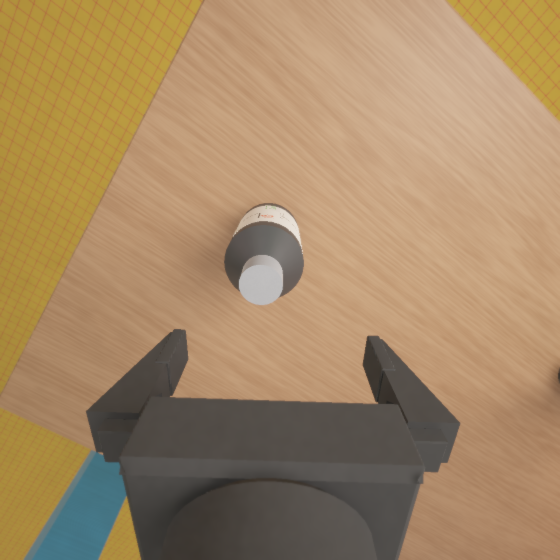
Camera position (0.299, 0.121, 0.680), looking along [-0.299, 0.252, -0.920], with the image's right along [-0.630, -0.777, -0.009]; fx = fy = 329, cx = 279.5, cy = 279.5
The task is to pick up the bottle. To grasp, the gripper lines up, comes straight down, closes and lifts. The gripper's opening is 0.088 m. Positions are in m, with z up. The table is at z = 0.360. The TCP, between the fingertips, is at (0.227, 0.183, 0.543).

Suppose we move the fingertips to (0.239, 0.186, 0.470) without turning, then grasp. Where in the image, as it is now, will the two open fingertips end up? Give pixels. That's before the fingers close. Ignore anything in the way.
(200, 275) and (326, 280)

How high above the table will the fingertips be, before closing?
0.110 m

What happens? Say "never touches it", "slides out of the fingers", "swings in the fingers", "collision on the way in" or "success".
success
